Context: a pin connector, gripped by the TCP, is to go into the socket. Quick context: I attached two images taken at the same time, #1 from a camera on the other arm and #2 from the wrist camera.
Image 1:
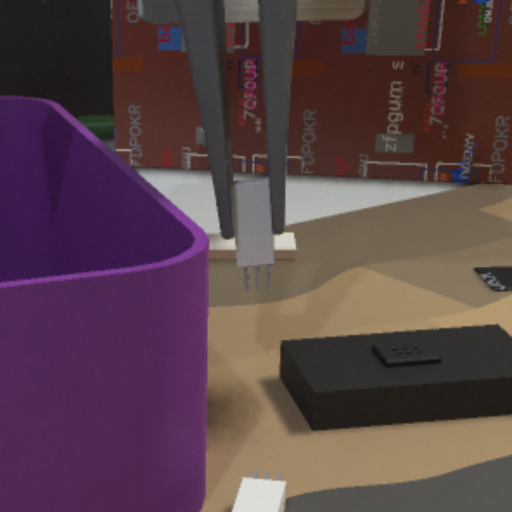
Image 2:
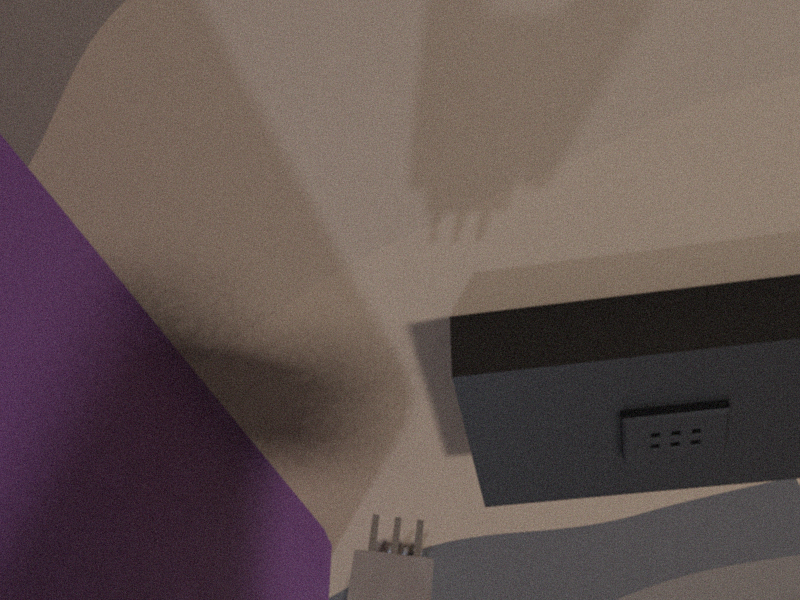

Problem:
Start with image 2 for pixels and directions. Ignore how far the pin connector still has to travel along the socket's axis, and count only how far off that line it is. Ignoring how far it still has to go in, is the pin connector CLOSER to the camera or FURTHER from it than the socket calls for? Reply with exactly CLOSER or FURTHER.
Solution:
CLOSER

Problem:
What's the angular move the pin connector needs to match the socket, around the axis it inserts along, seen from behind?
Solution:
15 degrees counterclockwise

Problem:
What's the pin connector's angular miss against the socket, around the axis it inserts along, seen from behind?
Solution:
15 degrees clockwise

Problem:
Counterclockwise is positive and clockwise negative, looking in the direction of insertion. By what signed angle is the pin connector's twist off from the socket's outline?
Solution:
-15°

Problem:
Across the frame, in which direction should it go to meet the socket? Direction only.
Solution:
right

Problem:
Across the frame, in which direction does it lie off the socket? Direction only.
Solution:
left

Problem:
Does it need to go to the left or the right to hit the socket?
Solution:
right

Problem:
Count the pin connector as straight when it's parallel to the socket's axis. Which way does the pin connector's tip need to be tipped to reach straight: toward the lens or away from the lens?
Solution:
Toward the lens, by 9°.

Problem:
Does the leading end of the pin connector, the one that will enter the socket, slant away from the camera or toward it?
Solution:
away

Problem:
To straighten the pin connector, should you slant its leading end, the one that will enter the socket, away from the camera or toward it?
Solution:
toward

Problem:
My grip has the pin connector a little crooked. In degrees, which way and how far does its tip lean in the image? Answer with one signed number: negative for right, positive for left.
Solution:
-4°

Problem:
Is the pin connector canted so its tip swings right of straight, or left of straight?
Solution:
Right
